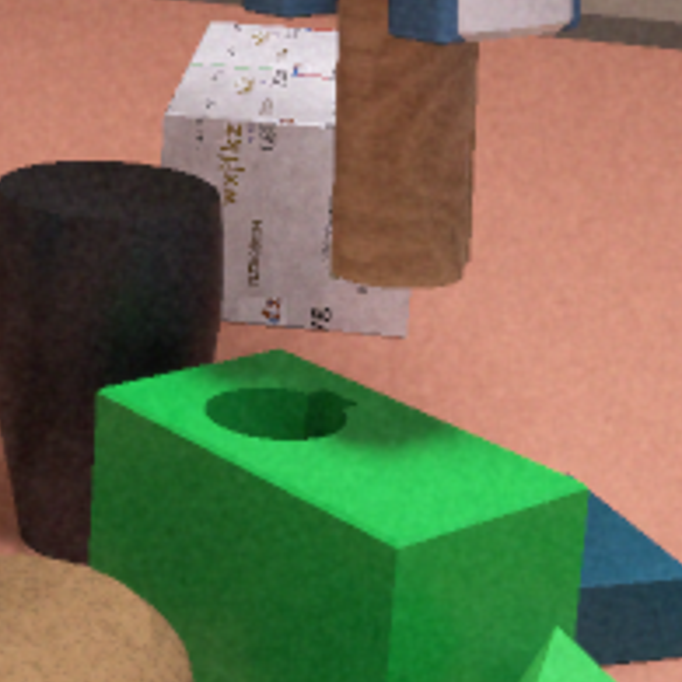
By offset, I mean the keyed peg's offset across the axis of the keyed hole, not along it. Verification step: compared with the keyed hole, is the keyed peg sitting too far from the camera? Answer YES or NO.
NO
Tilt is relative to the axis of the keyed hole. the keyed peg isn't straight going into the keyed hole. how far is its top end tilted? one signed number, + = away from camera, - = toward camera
+2.3°
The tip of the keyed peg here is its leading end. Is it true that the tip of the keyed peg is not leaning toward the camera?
No
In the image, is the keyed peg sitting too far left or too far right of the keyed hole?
Right
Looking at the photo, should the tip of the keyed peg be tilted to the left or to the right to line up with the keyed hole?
To the left.
